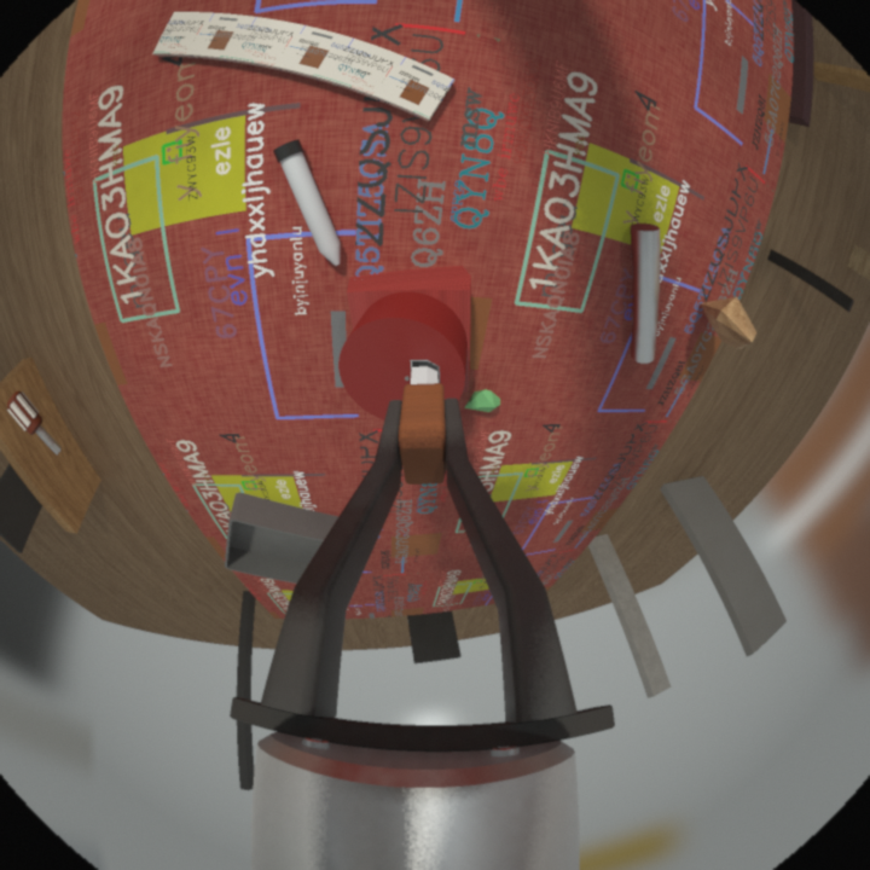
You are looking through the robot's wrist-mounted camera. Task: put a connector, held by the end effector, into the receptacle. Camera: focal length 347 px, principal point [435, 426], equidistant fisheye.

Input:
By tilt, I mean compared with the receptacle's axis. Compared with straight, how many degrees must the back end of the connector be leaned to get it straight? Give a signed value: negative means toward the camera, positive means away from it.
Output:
+1.6°
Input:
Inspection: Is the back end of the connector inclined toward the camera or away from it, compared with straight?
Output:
The back end is inclined 1.6° toward the camera.
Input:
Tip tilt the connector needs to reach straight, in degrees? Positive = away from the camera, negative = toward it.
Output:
-1.6°
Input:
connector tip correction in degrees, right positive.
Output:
6.2
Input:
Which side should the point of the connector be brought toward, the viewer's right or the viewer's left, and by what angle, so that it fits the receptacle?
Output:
The viewer's right, 6.2°
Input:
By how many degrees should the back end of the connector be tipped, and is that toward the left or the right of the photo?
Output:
6.2°, toward the left.
